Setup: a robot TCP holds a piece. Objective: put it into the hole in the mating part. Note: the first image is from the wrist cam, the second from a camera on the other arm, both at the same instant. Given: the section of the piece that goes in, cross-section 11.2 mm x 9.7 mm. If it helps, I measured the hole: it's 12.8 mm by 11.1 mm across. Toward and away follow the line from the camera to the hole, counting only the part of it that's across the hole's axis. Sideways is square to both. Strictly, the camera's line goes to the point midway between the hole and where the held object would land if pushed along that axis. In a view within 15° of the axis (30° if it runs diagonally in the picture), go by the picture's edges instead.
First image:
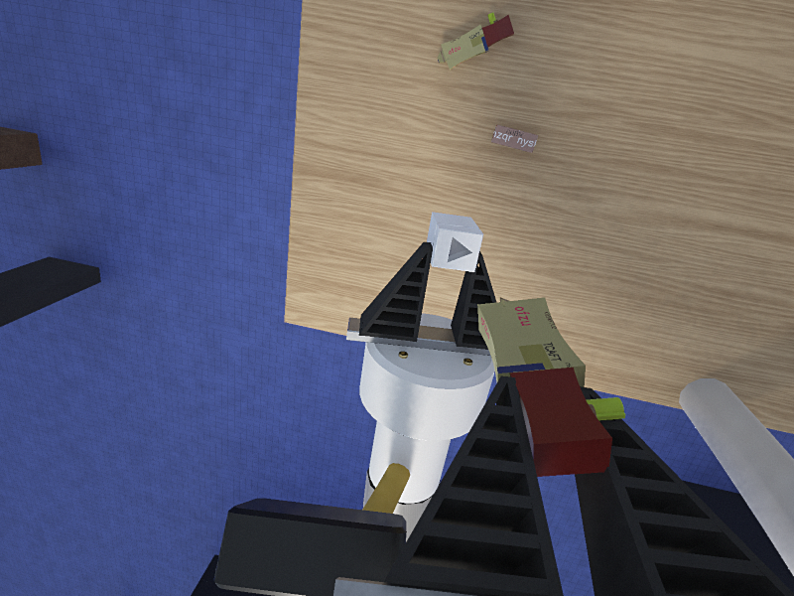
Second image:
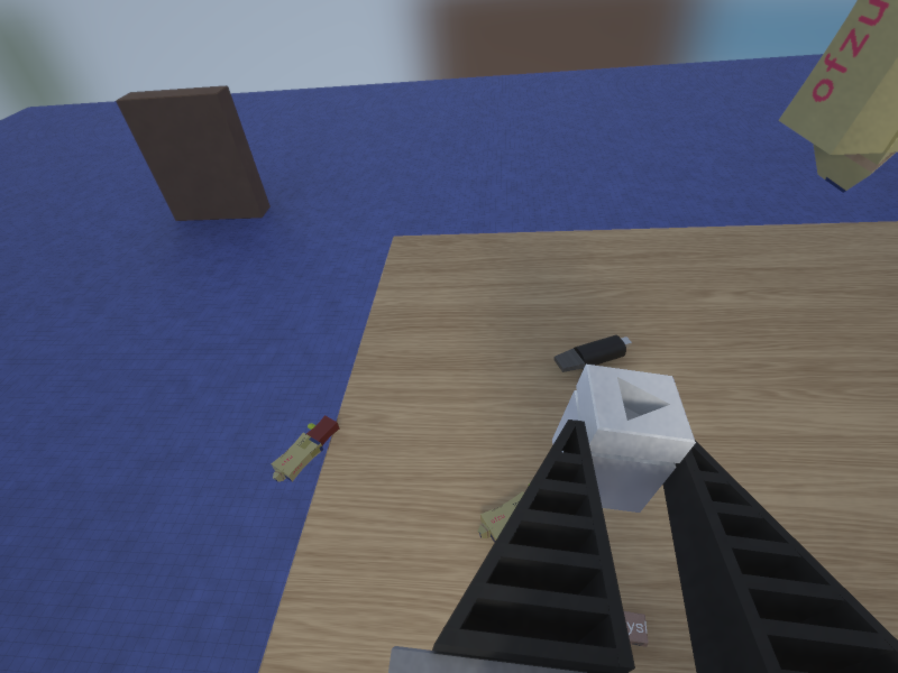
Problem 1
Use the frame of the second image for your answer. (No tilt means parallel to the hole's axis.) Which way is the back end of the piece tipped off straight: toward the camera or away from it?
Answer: The back end is tipped toward the camera.
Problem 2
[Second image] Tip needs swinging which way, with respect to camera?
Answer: Toward the camera.
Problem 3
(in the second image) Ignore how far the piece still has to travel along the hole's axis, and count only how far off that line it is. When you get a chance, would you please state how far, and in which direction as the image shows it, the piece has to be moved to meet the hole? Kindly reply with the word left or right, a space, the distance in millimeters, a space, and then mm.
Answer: left 8.2 mm
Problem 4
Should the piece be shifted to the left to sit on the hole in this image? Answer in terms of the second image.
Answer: Yes
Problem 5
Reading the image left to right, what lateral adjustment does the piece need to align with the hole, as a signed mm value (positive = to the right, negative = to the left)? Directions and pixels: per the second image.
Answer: -8.2 mm
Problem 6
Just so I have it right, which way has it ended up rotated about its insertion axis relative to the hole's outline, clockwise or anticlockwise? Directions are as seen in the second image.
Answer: Anticlockwise
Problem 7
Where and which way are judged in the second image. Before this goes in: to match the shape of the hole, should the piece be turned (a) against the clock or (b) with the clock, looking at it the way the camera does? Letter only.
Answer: b
